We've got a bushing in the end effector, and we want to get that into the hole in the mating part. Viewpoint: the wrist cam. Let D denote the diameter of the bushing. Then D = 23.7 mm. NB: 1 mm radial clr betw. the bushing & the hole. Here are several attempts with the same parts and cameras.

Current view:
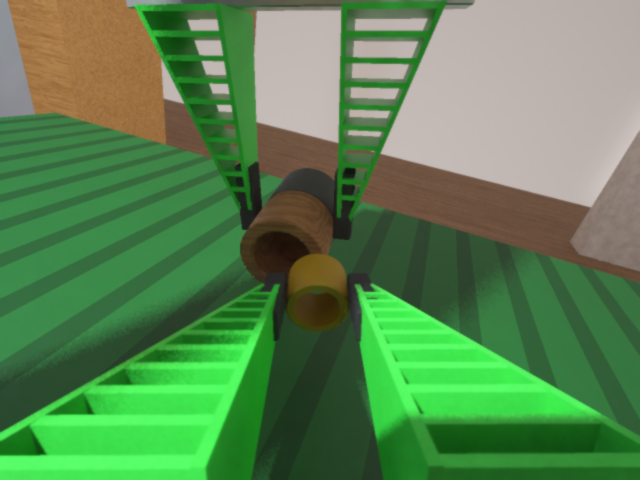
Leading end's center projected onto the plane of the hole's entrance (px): (318, 272)

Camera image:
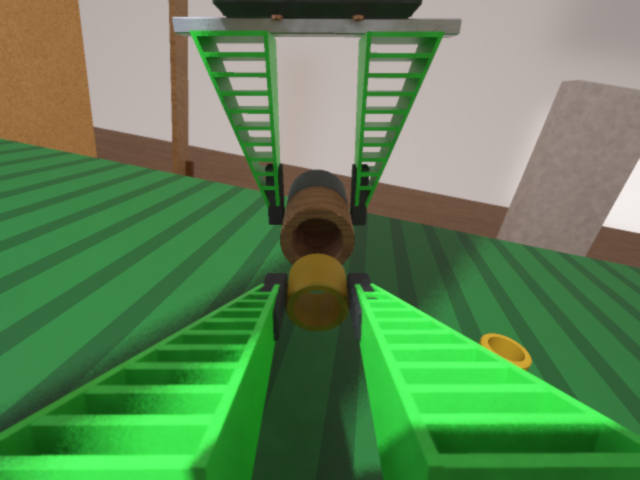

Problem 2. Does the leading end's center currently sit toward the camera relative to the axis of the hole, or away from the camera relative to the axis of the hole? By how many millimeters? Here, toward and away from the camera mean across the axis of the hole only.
0.0 mm
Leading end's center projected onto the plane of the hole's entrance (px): (317, 242)

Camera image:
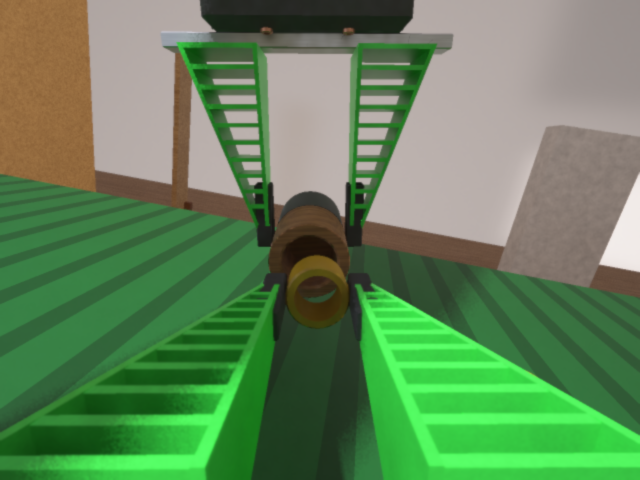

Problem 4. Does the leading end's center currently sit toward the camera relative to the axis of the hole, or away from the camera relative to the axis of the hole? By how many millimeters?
Away, 2.5 mm
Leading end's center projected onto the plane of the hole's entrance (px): (316, 268)

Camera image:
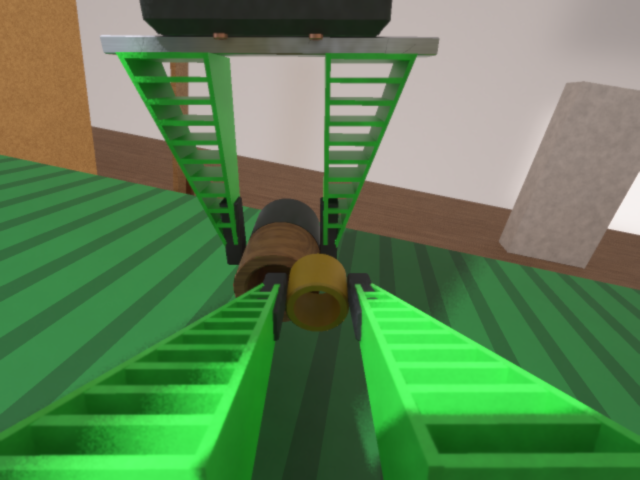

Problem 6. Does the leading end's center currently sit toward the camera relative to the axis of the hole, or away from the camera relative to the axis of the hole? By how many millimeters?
Toward, 9.9 mm
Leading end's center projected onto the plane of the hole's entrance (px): (317, 276)
